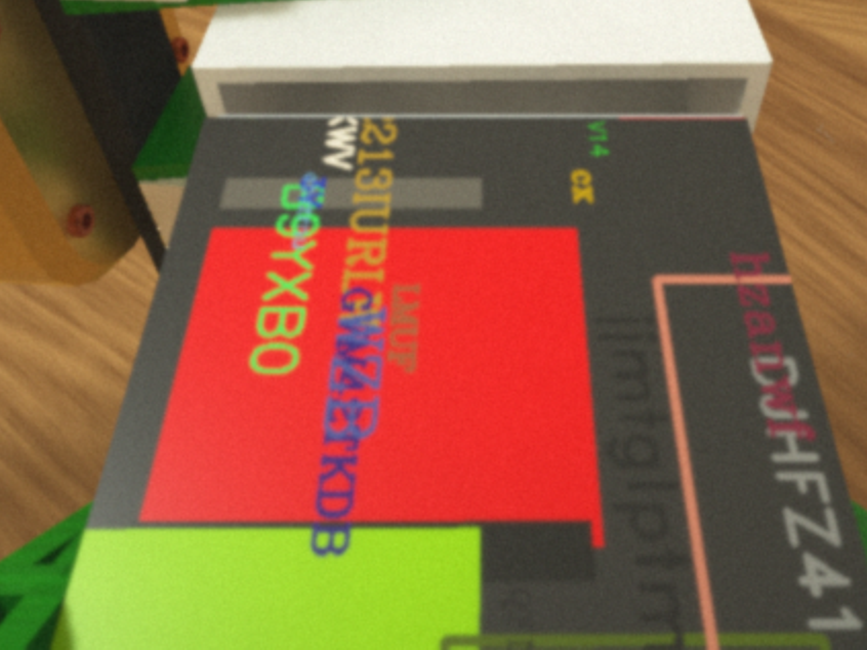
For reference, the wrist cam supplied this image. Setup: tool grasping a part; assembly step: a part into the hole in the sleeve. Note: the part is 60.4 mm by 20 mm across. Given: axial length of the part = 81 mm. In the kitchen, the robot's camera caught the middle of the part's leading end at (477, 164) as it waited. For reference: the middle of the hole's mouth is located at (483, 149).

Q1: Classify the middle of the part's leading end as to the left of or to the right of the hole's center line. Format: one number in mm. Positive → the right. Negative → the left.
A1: -1
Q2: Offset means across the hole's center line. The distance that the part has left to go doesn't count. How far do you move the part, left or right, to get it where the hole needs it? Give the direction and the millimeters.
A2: 1 mm right
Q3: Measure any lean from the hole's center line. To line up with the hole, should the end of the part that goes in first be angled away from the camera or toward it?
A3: away
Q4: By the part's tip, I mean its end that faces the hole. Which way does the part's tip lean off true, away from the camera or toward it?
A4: Toward
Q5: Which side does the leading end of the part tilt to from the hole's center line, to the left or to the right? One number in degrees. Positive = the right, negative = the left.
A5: 0
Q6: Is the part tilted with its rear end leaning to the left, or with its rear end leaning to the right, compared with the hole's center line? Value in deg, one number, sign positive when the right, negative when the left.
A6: 0
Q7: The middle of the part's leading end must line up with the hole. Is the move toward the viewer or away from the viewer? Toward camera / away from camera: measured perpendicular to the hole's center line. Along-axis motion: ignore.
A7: away
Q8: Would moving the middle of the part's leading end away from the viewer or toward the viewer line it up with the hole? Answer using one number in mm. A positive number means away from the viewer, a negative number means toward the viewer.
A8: 3
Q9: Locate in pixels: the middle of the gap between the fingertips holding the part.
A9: (475, 522)
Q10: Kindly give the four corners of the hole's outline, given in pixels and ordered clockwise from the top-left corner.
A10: (216, 82), (748, 77), (715, 207), (255, 211)
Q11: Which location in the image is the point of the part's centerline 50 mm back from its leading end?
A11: (473, 642)
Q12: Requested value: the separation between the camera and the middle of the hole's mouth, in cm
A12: 10.6 cm
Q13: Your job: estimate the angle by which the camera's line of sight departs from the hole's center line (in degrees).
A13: 44 degrees
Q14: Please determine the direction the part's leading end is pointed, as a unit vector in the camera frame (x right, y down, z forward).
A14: [0.00, -0.76, 0.65]
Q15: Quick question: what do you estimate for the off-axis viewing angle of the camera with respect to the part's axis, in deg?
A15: 52 degrees
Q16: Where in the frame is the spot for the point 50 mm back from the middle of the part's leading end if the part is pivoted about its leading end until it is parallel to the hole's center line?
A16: (470, 622)
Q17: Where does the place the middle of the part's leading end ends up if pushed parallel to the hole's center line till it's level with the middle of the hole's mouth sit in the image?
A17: (477, 135)
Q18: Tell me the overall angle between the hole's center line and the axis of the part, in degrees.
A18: 7 degrees
